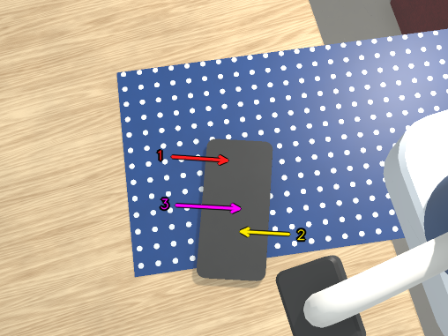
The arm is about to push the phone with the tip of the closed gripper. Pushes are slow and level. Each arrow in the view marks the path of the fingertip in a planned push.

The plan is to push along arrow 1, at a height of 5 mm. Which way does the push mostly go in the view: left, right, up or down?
right

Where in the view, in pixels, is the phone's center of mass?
(235, 208)

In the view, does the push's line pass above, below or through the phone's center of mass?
Above it

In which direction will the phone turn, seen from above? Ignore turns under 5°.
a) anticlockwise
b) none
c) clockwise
c
